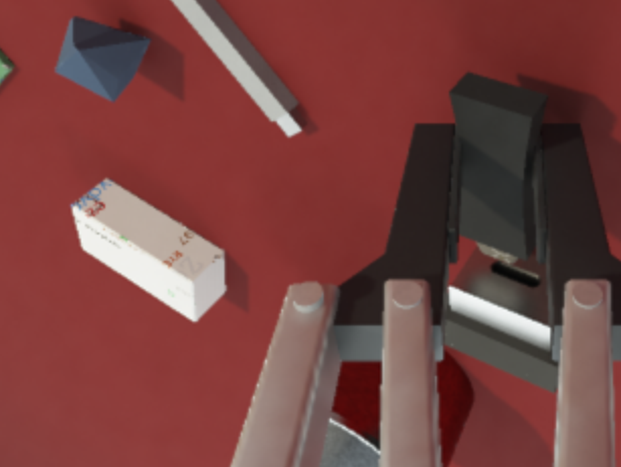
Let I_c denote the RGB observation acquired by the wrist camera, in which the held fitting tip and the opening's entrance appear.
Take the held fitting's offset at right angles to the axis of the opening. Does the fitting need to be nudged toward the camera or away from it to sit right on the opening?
Toward it
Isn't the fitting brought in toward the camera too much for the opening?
No
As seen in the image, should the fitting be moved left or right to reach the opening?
Right
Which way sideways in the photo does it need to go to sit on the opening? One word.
right
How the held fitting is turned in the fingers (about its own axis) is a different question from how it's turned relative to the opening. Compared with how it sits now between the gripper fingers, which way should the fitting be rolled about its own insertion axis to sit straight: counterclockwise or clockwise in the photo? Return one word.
counterclockwise
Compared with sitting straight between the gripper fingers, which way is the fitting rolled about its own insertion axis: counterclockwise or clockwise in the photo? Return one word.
clockwise
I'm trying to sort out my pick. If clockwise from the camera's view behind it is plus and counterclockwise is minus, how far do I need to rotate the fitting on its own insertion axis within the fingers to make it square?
-26.5°
